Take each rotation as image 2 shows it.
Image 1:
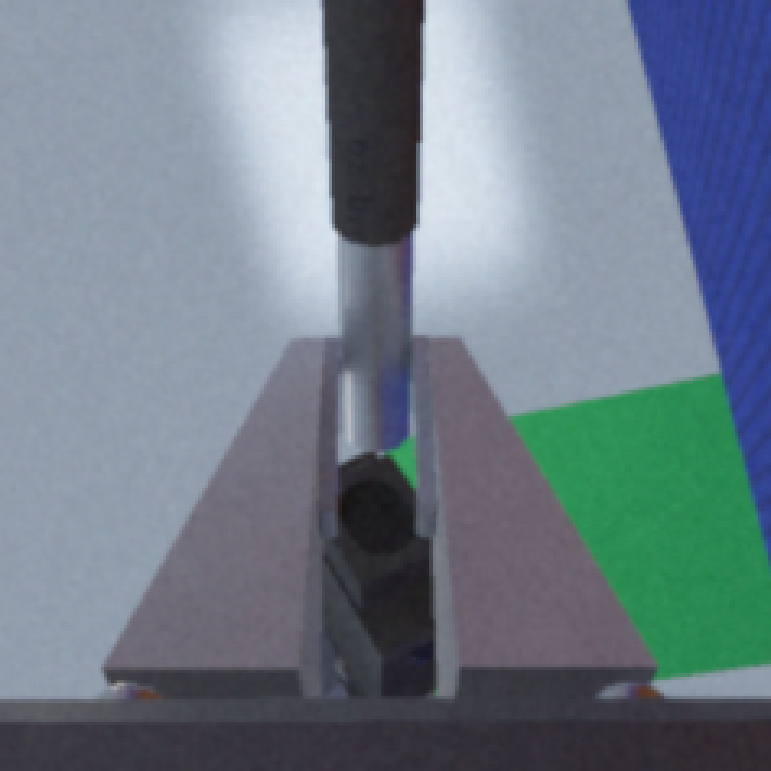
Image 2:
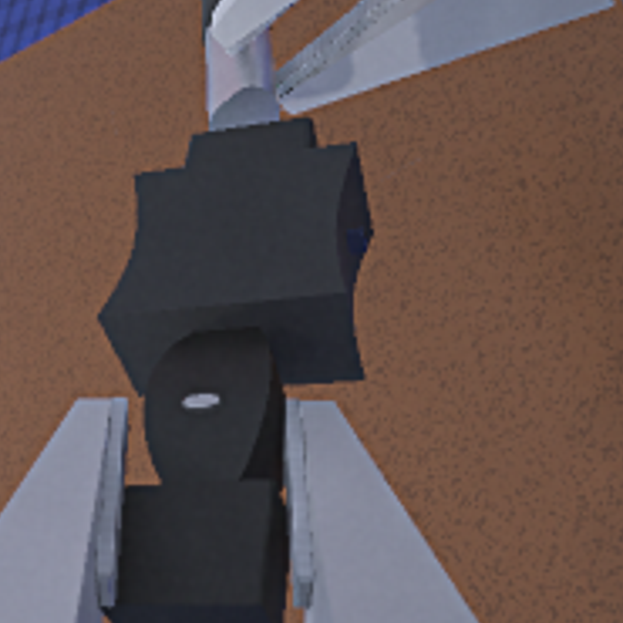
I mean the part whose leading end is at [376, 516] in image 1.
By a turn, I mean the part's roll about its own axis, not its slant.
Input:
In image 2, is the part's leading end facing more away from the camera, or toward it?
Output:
Away
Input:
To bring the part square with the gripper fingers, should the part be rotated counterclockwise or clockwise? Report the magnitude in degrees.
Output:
Clockwise, 16°
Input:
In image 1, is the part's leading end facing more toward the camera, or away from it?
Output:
Toward
